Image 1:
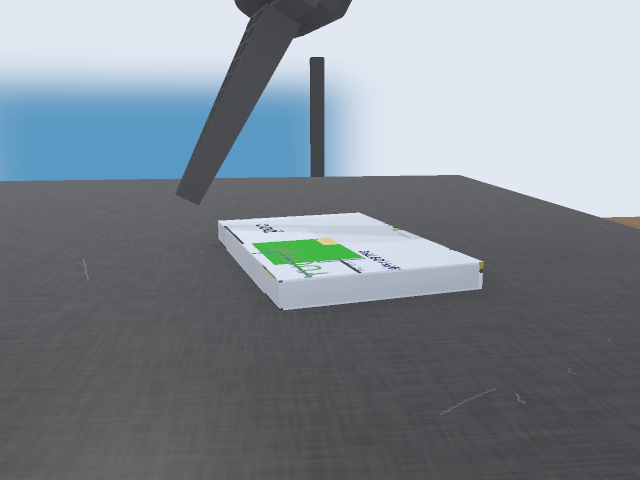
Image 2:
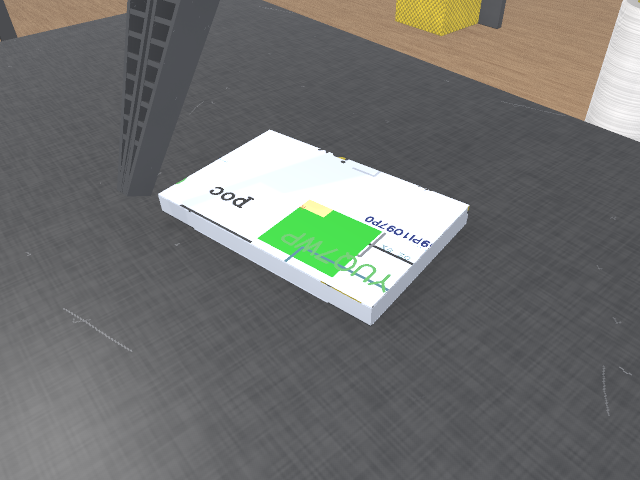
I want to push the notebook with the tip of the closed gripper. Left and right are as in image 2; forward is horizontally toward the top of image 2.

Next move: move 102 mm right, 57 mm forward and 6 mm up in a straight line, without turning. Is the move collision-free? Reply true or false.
true
